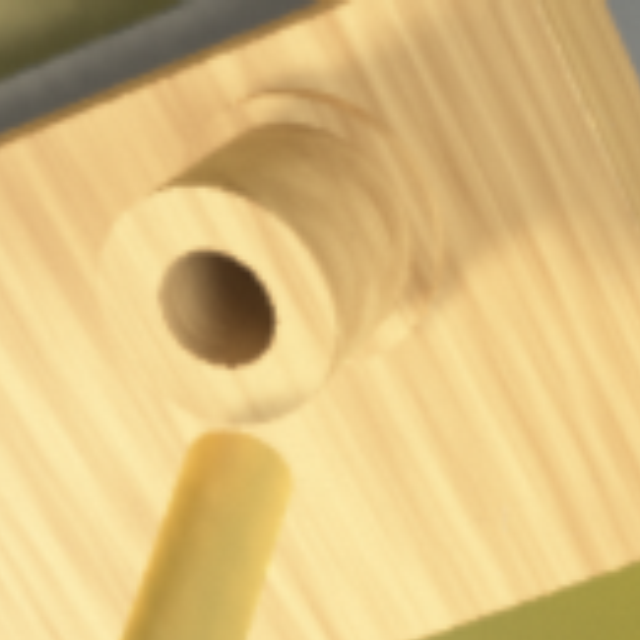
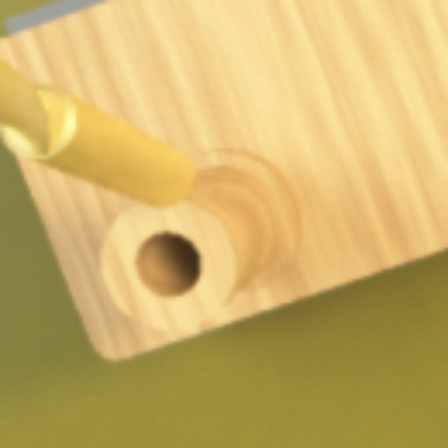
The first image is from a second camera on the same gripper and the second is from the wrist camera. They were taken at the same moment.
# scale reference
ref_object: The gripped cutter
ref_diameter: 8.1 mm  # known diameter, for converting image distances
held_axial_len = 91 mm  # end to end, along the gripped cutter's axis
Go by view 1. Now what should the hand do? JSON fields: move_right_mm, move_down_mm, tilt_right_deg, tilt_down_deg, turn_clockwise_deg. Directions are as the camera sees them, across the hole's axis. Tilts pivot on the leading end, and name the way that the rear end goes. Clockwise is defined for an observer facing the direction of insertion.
{"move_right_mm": 0.4, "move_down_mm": -11.7, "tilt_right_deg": -1, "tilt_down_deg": -19, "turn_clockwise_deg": 0}
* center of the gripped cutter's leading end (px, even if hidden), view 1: (241, 466)
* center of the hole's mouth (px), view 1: (217, 309)
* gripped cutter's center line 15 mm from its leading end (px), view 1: (200, 592)
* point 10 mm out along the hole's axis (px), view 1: (174, 346)
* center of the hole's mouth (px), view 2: (168, 264)
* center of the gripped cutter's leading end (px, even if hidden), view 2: (165, 178)
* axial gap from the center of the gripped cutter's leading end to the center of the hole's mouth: 1.2 mm
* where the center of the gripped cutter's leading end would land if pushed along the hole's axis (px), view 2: (168, 176)
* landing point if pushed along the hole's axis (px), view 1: (246, 461)
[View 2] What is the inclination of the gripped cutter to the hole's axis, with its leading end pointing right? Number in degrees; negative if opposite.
1
